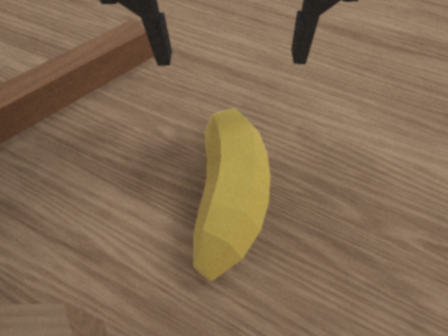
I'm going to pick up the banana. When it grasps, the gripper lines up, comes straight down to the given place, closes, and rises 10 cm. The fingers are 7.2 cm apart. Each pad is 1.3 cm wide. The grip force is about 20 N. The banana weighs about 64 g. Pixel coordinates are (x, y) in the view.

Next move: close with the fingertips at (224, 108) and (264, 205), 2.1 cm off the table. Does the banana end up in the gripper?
No
